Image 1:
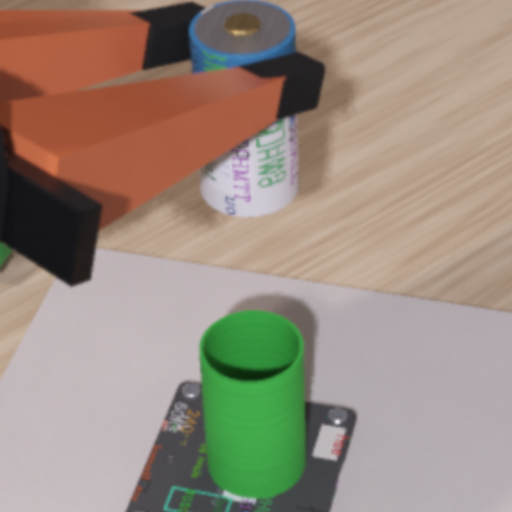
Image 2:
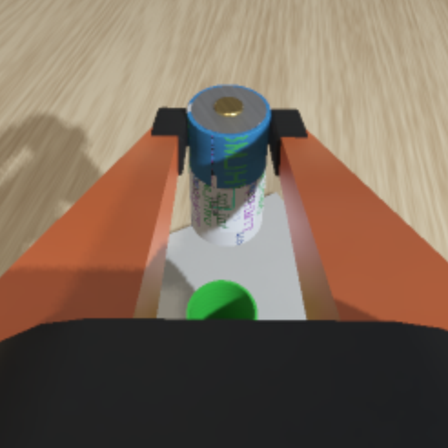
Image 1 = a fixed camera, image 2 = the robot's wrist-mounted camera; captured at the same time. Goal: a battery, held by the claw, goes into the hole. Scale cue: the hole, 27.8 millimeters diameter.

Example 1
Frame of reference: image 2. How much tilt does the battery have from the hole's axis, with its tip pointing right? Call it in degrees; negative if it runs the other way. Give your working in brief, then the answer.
Tip at (226,216)
50 mm back along its center line: (228,108)
If it were straight, that would be at (228,108)
The difference has a component of 0.0 px left
At about 3.23 px/mm, that's 0.0 / 3.23 = 0.0 mm
Its top leans asin(0.0 / 50) = 0° that way
=> 0
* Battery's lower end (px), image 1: (249,186)
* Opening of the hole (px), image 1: (251,346)
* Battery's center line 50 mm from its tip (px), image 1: (242,26)
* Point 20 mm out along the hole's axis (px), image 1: (248,295)
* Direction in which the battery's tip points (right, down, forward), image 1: [0.01, 0.78, 0.63]
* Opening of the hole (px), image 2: (222,312)
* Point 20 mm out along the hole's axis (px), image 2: (222,283)
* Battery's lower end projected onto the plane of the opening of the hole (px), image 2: (224,308)
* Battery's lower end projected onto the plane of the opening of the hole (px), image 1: (256,344)
